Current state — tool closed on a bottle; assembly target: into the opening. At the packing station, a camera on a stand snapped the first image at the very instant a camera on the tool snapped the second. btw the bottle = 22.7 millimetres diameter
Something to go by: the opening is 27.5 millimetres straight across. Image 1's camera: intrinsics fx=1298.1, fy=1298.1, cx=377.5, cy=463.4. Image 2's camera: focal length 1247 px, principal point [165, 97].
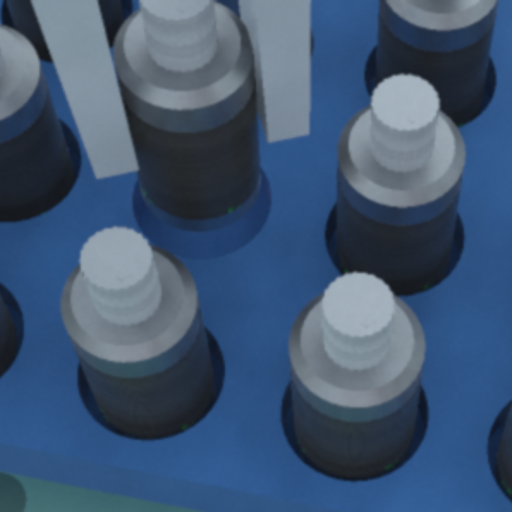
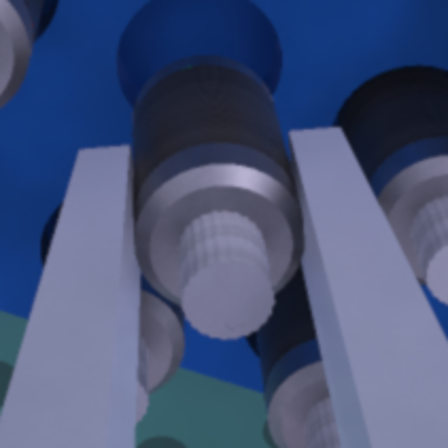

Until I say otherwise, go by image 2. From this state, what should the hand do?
Move the bottle 0.43 cm toward the camera. Then slide it straight in.

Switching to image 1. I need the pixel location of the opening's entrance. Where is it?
[202, 198]

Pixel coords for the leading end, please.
[201, 186]

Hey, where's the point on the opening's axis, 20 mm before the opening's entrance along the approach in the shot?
[191, 138]

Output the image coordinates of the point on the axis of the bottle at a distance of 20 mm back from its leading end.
[192, 120]

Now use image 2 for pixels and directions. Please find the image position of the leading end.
[203, 115]

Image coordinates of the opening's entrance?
[199, 63]

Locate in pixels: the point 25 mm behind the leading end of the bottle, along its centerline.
[213, 191]

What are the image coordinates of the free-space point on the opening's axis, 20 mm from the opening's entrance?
[203, 115]

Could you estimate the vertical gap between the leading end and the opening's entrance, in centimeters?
1.08 cm

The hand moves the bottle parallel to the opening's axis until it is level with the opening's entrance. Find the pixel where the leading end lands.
[201, 87]

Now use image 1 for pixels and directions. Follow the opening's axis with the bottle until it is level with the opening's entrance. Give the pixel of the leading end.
[206, 217]

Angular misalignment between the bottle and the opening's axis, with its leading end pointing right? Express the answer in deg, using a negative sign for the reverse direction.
-1

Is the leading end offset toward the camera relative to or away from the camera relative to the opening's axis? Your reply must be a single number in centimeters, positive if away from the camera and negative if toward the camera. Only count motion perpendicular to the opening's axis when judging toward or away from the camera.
-0.43

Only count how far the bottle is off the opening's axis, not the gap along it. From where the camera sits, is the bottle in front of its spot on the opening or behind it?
in front
